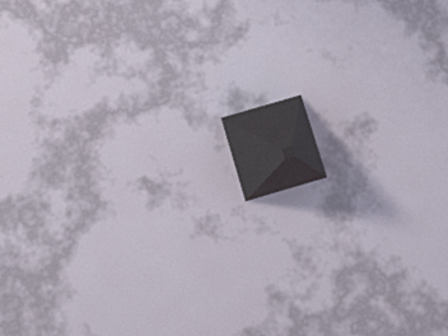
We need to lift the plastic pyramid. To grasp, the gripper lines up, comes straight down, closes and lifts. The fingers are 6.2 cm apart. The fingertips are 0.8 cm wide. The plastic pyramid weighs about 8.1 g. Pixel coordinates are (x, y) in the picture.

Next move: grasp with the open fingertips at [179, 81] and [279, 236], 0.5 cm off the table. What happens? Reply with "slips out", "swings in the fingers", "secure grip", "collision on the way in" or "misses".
slips out
